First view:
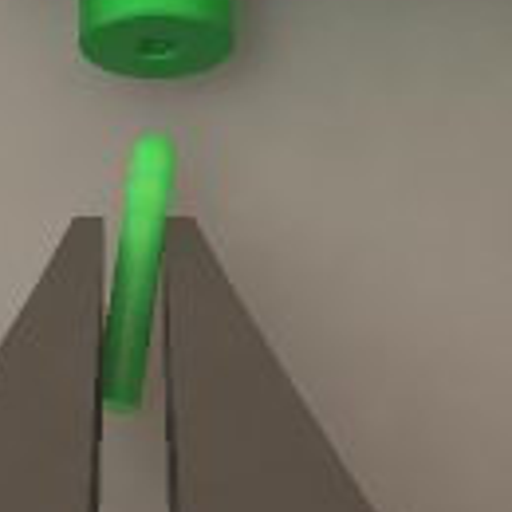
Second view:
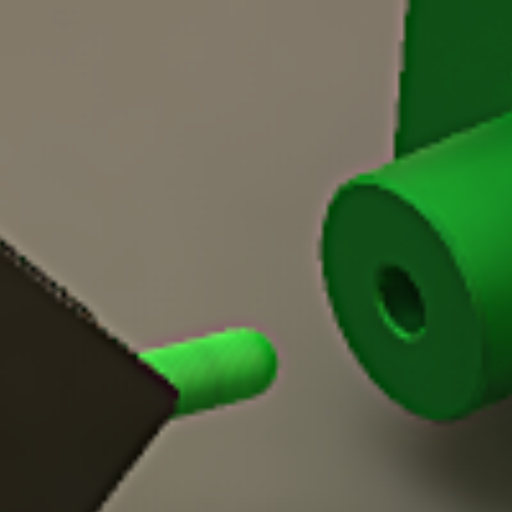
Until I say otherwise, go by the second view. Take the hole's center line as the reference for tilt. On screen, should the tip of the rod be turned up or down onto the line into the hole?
up

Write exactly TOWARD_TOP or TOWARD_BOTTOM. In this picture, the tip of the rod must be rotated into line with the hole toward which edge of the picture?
TOWARD_TOP

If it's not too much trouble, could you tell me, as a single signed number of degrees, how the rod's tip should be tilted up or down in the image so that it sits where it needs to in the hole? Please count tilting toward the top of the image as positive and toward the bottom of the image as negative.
+8°
